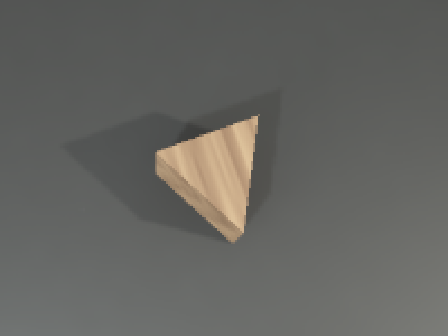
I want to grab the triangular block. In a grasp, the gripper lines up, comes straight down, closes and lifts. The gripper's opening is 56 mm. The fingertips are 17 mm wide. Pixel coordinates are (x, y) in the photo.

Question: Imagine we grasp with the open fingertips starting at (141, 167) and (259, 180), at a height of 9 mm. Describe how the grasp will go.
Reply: It's held firmly, and lifts cleanly.
